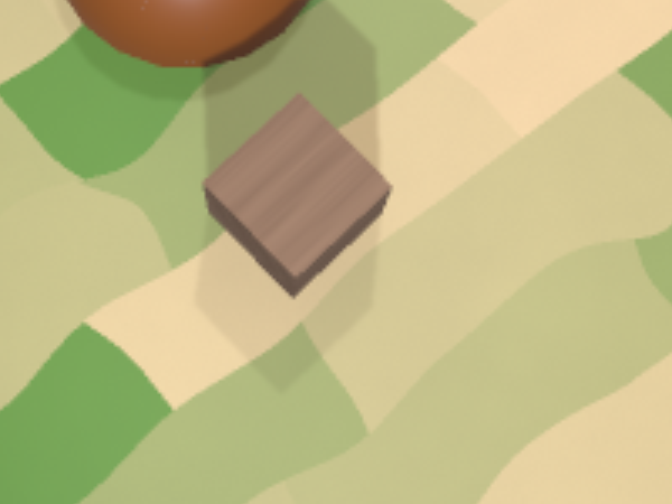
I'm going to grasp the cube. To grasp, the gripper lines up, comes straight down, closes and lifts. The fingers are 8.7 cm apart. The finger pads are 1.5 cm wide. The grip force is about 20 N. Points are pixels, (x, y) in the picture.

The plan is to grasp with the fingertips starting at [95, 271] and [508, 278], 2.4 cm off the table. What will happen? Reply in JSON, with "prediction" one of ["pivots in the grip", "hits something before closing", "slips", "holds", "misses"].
{"prediction": "slips"}
